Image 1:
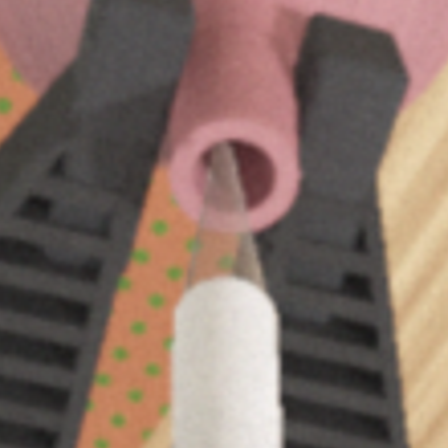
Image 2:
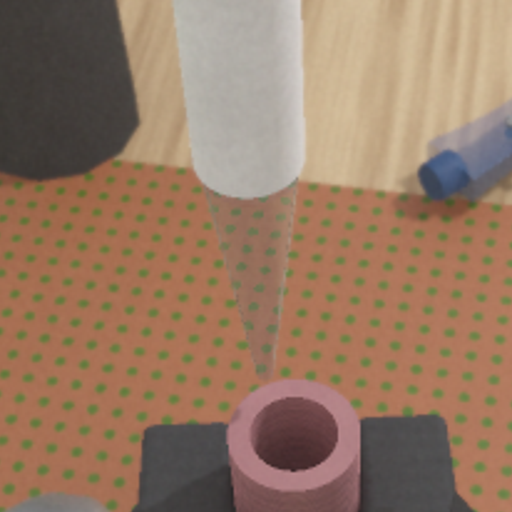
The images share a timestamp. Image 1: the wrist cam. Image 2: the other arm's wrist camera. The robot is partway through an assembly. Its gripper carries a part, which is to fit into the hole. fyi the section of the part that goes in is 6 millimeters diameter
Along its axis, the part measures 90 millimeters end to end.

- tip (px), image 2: (265, 374)

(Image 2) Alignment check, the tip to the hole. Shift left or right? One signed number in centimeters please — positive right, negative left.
0.19

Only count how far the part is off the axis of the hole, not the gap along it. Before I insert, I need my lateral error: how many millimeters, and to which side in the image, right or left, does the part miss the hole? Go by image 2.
1.9 mm, left
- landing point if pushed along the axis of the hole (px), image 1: (222, 131)
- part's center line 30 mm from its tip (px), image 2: (240, 45)
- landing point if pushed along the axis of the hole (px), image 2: (266, 395)
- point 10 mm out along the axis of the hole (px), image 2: (290, 350)
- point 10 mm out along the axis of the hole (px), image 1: (235, 250)
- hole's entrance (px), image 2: (294, 433)

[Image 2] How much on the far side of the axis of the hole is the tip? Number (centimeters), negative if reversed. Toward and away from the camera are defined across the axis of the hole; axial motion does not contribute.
0.36

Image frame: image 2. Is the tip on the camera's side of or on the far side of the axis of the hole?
far side
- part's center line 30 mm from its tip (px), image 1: (225, 396)
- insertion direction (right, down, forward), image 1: [0.00, -0.72, 0.69]
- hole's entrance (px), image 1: (234, 177)
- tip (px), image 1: (222, 150)
